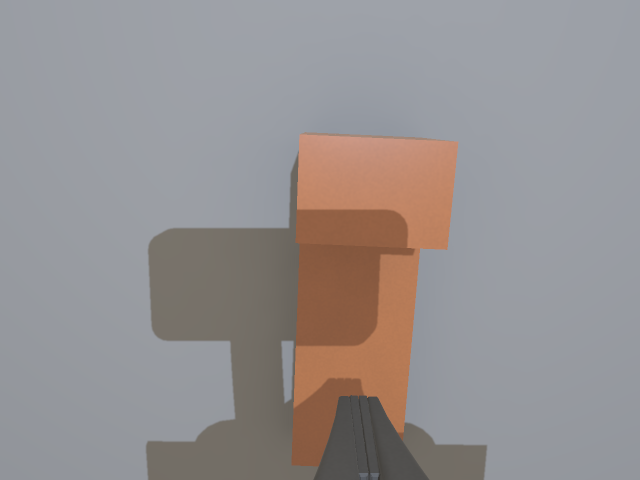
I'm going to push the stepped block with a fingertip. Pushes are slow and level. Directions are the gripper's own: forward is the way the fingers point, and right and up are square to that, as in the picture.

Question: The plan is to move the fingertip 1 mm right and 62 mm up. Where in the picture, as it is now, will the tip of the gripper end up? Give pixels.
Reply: (369, 172)

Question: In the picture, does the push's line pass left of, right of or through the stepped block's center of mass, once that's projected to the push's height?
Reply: Through it

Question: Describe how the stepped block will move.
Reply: It slides along with almost no turn.
